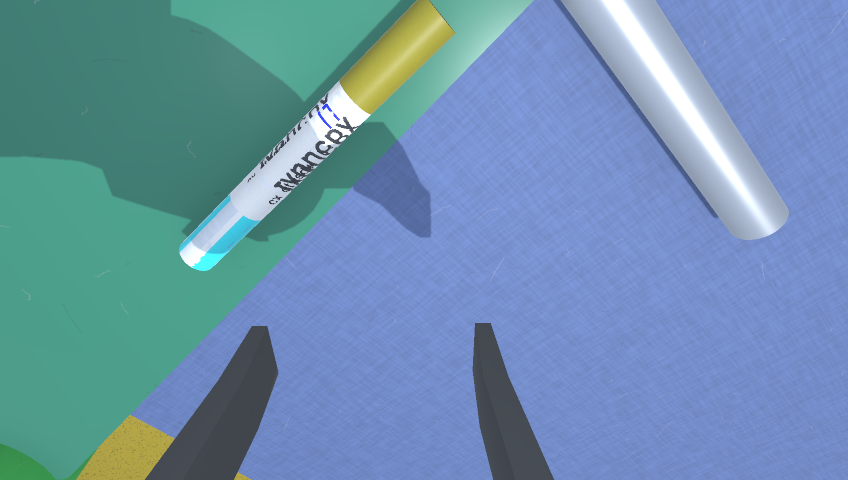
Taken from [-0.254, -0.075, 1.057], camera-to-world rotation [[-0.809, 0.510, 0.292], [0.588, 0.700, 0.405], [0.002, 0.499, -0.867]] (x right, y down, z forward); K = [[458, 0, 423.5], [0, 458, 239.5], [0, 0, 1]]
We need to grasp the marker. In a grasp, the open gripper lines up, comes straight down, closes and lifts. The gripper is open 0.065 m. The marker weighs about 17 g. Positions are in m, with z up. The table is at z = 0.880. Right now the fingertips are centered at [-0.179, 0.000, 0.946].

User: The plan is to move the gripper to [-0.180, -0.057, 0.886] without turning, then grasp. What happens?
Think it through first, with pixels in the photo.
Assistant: Open fingertips: [211, 149] and [378, 146]
Their height above the table: 0.006 m
Way in: clear.
The fingers overlap it by 0.011 m from their tips.
Width at the pads: 0.044 m
Once gripped, the pads press on it head-on.
Weight: about 17 g
Center of mass: [302, 150], 0.000 m horizontally from the middle of where it's gripped
The pads can hold that.
Answer: It's held firmly, and lifts cleanly.

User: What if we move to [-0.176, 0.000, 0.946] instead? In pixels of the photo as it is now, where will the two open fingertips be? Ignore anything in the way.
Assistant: [266, 354] and [466, 351]

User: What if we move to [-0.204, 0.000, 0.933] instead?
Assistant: [337, 290] and [532, 287]

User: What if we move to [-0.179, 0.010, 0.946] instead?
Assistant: [294, 368] and [489, 365]

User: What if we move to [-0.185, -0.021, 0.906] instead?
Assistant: [273, 234] and [445, 232]

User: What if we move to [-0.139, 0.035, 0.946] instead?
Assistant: [262, 451] and [433, 449]

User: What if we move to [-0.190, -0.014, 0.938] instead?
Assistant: [273, 291] and [475, 288]

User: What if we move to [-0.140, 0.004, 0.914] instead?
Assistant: [235, 343] and [392, 341]
